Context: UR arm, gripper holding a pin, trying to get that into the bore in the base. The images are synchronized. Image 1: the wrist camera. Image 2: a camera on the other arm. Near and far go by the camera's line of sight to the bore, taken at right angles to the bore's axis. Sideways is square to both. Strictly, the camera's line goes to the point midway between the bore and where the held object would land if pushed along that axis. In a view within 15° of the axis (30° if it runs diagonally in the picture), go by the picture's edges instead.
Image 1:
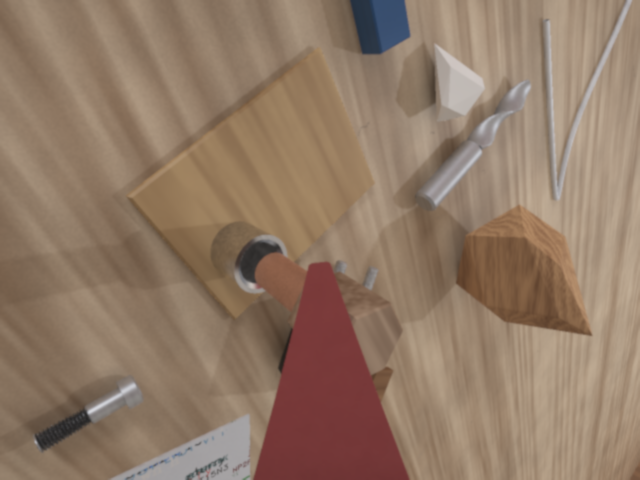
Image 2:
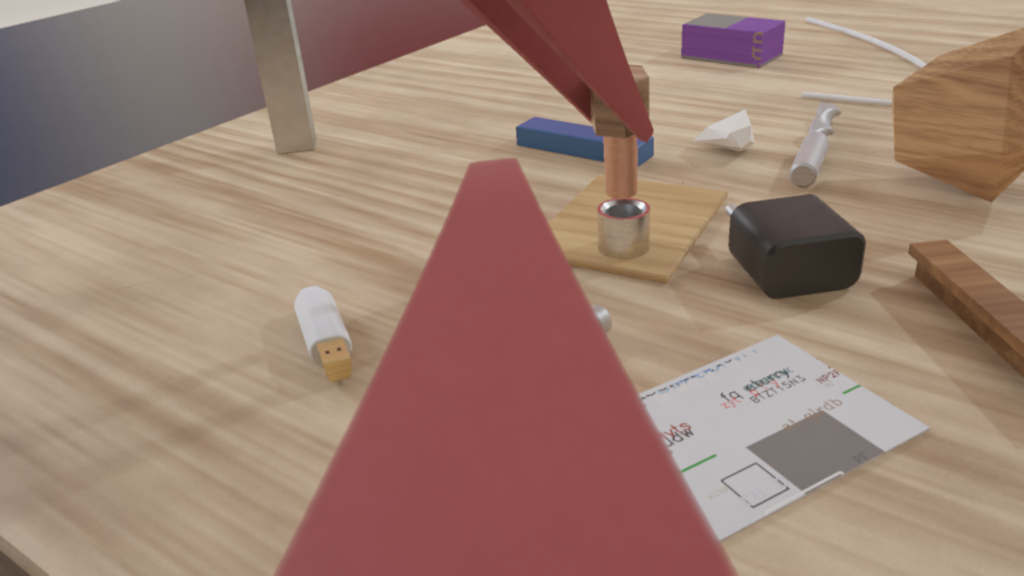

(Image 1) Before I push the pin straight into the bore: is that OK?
No. Tilt the pin's back end 3° up in the image, pivoting on its tip. Then push it straight in.
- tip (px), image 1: (272, 270)
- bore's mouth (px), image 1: (261, 264)
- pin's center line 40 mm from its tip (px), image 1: (361, 338)
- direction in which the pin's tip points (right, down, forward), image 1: [-0.59, -0.33, 0.74]
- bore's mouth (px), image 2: (623, 208)
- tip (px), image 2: (621, 191)
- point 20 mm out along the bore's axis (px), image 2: (623, 155)
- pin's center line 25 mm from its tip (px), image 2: (620, 125)
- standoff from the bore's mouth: 7 mm
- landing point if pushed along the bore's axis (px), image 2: (621, 208)
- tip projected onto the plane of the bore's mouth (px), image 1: (260, 263)

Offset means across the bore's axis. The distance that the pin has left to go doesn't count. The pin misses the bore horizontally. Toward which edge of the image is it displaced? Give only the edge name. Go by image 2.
left

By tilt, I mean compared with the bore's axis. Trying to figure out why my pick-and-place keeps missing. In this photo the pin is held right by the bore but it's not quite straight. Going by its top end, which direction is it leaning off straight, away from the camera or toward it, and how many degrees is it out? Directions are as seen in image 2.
Toward the camera, 3°
